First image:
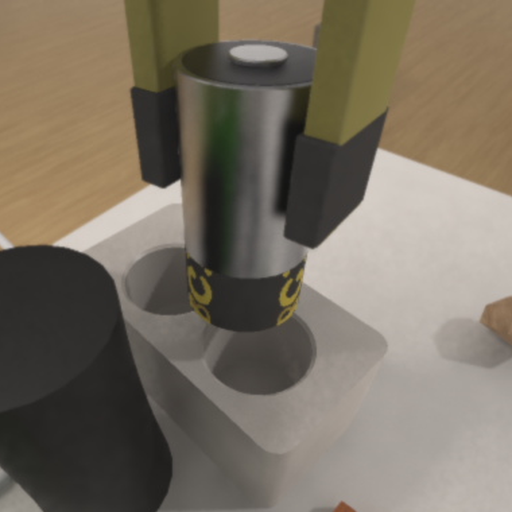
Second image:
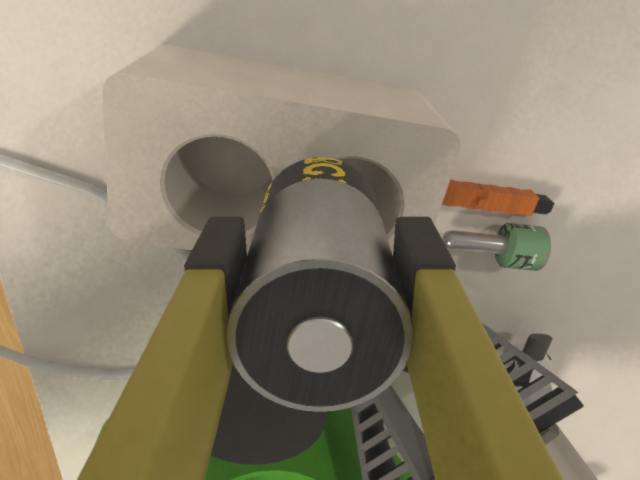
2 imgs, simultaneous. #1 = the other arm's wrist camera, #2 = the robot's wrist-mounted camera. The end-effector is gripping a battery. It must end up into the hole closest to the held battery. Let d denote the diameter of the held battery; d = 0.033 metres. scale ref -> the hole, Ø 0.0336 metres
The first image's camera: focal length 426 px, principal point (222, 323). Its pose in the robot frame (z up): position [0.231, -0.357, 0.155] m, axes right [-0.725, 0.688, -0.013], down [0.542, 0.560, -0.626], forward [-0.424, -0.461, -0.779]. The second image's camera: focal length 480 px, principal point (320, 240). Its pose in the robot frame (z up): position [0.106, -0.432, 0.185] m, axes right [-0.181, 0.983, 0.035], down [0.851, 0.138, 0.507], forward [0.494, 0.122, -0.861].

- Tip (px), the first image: (243, 292)
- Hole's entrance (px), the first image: (257, 344)
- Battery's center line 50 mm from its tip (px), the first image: (253, 118)
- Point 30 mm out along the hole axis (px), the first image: (263, 274)
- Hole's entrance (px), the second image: (348, 209)
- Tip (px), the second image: (319, 212)
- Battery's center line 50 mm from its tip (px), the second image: (319, 308)
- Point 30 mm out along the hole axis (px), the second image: (358, 260)
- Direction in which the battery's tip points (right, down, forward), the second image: [0.00, -0.43, 0.90]
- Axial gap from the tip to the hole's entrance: 12.5 mm
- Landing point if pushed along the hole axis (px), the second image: (318, 194)
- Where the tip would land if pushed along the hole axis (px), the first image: (242, 319)

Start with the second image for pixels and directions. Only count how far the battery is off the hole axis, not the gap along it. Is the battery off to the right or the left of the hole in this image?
The left

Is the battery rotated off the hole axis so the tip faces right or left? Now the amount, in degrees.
Right, 1°

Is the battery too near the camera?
Yes

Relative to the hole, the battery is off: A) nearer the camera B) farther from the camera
A

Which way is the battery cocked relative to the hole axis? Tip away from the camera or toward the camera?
Away

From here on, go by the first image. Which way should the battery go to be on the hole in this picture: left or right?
right

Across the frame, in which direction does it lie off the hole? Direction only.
left

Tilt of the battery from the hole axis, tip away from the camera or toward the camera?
Toward

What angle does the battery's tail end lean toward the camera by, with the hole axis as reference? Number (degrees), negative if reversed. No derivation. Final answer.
-5
